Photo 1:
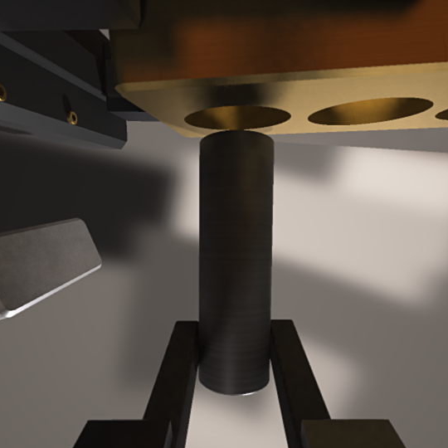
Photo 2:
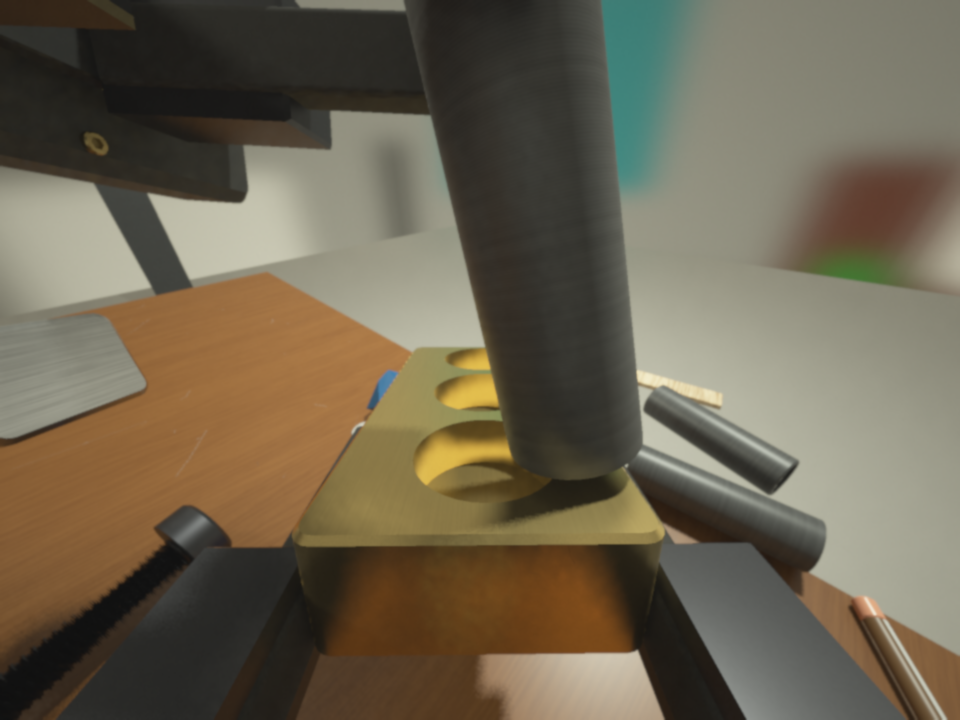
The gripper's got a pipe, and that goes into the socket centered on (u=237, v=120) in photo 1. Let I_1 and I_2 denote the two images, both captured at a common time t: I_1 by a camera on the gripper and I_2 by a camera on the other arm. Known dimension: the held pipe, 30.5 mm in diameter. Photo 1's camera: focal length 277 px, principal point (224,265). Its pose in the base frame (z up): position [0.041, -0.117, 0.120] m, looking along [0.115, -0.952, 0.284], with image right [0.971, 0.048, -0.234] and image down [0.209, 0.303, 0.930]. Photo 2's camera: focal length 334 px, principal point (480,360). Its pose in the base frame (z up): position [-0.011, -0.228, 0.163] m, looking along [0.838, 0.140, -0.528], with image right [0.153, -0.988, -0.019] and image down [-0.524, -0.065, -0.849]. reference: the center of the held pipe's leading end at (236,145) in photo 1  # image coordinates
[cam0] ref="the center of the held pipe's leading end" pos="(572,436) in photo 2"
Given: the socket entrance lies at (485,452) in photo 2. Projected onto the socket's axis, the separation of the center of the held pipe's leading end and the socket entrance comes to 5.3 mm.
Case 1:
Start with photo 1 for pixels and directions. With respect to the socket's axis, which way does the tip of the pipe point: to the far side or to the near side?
far side
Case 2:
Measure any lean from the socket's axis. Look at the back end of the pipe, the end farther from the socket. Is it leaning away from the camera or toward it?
Toward it
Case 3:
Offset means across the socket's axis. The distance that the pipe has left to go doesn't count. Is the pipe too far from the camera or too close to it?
Too far from the camera, by 20.6 mm.
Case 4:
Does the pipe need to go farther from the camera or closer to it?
Closer to the camera, by 20.6 mm.
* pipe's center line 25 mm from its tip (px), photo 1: (235,207)
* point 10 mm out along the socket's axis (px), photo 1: (237,152)
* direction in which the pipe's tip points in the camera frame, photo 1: [0.01, -1.00, -0.06]
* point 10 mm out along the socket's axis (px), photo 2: (485,416)
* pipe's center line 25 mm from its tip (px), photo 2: (555,336)
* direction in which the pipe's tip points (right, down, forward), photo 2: [0.23, 0.93, 0.29]
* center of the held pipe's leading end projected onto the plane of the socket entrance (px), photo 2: (570,456)
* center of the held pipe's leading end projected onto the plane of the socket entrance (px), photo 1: (236,131)
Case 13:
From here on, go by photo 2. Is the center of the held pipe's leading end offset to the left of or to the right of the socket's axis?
right
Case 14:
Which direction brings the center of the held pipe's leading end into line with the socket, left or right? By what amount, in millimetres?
20.6 mm left
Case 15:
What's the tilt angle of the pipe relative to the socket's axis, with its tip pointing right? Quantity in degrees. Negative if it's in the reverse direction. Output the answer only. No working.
+13
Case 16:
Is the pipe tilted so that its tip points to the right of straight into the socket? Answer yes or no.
yes
